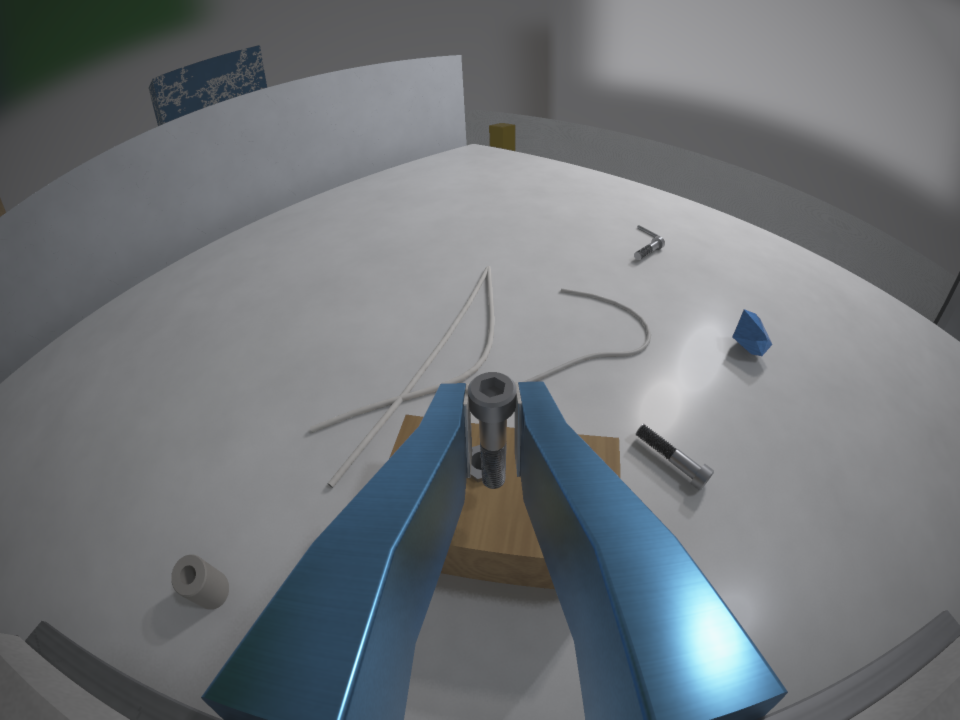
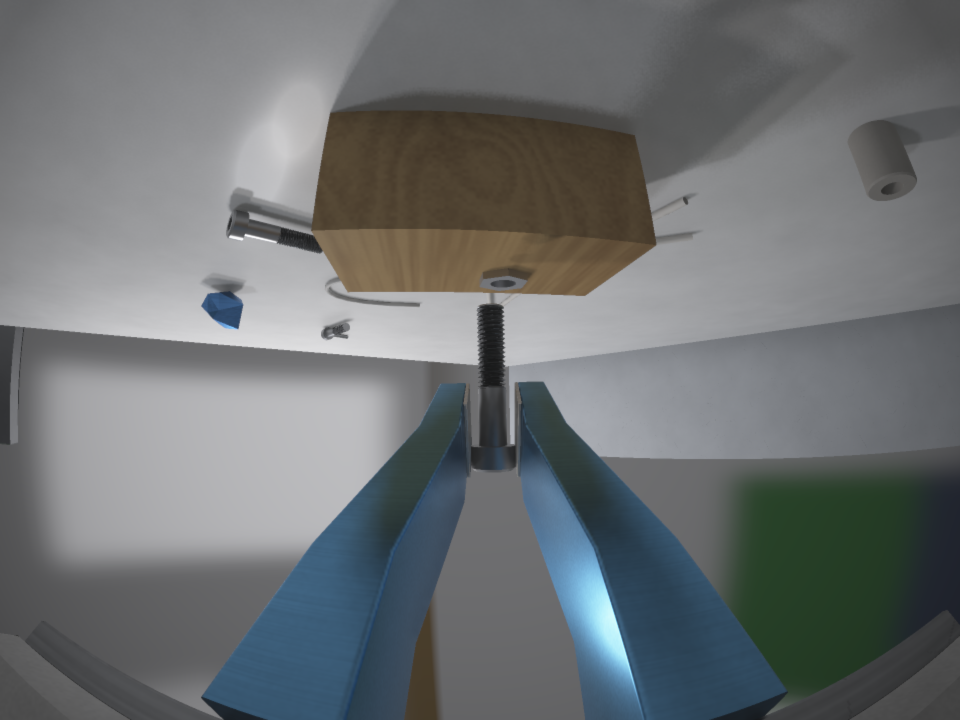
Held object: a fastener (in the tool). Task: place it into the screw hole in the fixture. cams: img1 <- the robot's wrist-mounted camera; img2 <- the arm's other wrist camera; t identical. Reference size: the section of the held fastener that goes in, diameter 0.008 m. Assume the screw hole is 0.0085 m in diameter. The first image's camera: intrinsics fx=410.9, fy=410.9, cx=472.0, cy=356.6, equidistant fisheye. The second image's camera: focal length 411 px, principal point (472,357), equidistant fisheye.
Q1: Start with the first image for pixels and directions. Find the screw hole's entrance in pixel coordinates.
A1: (481,460)
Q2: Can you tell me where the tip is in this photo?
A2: (493,479)
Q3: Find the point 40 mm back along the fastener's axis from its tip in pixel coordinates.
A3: (492,402)
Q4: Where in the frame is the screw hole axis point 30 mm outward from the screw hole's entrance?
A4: (478,410)
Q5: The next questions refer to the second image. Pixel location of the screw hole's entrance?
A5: (503,283)
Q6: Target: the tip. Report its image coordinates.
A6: (490,306)
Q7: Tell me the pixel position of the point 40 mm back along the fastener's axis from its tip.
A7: (493,449)
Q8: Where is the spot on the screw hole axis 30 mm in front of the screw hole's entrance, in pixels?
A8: (506,375)
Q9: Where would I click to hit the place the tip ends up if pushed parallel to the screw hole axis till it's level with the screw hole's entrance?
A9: (489,268)
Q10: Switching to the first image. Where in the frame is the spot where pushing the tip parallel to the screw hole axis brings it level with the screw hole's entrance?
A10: (493,495)
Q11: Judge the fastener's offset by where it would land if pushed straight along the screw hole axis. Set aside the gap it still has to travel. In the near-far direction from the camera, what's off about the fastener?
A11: It's too near the camera.
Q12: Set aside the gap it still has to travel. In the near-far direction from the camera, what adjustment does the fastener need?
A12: Move it farther from the camera.
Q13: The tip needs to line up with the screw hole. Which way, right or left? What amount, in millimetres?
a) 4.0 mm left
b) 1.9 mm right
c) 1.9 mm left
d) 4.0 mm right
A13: a
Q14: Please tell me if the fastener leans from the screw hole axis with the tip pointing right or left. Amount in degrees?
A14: 0°
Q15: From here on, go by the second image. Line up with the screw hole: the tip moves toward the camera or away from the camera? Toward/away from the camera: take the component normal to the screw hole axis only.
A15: Away
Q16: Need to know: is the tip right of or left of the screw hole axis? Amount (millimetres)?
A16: Left, 4.2 mm
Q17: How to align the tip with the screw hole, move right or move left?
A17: Right
